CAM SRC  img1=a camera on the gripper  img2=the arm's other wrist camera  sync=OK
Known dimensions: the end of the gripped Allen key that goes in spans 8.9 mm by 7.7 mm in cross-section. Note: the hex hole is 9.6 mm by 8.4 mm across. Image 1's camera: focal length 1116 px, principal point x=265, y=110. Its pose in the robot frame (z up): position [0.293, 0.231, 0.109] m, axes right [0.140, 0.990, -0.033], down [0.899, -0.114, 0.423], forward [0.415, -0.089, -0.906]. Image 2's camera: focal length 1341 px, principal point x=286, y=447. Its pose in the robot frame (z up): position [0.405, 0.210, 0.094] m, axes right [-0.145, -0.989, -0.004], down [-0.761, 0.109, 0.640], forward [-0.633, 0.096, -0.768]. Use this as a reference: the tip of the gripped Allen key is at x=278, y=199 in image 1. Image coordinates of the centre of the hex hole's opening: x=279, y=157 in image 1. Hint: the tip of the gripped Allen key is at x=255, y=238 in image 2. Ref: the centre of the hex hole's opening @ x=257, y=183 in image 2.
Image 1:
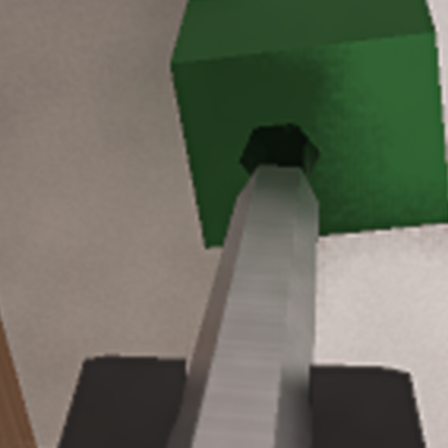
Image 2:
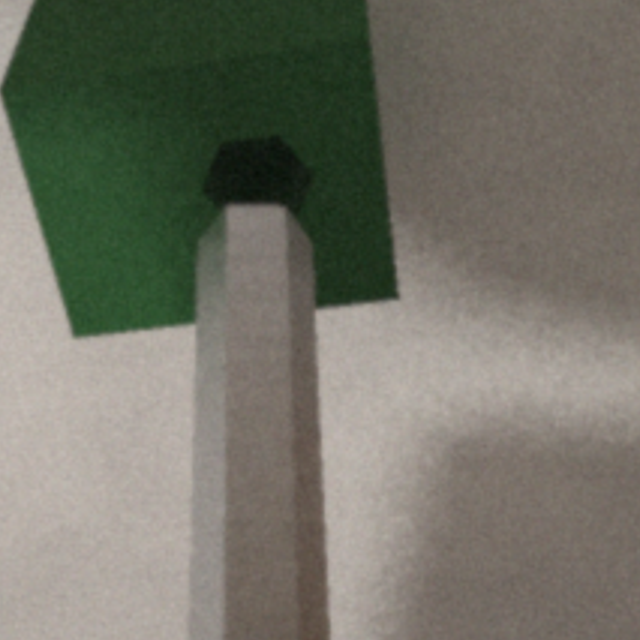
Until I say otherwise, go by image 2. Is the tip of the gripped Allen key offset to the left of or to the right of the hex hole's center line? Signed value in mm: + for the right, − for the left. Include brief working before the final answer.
Tip at x=255, y=238, hex hole at x=257, y=183
Gap along the axis ≈ 9.3 mm
Pushed straight in, it lands at x=257, y=180
Its miss has a component of 0.7 px to the left
Scale that way ≈ 12.0 px/mm
Offset = 0.7 / 12.0 = 0.1 mm
=> -0.1
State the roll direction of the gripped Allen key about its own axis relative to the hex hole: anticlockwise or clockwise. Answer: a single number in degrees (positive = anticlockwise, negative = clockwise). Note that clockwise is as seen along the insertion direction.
-11
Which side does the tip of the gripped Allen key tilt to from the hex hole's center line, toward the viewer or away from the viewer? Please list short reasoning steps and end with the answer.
If it were straight, the gripped Allen key would be seen about 31° from end-on
It's seen about 44° from end-on
Its back end leans 44 - 31 = 13° away from the viewer, so its tip points toward the viewer
=> Toward
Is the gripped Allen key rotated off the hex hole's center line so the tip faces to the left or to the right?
Left
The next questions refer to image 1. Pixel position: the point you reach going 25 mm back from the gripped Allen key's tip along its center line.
x=265, y=282
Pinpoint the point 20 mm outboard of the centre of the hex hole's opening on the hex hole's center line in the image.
x=275, y=250
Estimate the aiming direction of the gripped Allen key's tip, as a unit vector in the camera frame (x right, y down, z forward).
[0.06, -0.21, 0.98]
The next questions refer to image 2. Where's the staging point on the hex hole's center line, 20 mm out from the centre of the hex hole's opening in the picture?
x=252, y=319
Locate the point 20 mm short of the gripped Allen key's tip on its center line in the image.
x=257, y=441
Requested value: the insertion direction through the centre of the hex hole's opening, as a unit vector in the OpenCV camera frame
[0.00, -0.64, 0.77]
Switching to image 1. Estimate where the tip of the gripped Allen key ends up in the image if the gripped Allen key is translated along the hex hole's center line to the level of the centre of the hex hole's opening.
x=280, y=159
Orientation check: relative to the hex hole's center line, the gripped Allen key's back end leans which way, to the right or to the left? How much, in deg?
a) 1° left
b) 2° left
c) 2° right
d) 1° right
b
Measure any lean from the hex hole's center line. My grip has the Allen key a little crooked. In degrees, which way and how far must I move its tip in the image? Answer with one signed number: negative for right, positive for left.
2°
